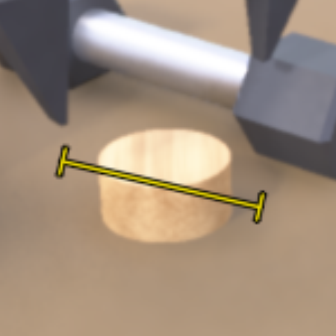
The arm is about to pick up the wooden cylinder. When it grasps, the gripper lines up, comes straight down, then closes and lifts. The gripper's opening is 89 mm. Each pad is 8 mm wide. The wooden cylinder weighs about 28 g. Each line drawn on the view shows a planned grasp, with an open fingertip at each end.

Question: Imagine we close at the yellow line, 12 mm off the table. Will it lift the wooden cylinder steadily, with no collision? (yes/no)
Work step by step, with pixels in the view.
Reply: Open fingertips: (62, 161) and (259, 207)
Way in: clear.
The fingers overlap it by 12 mm from their tips.
Width at the pads: 49 mm
Once gripped, the pads press on it head-on.
Weight: about 28 g
Center of mass: (165, 184), 0 mm horizontally from the middle of where it's gripped
The pads can hold that.
Answer: yes
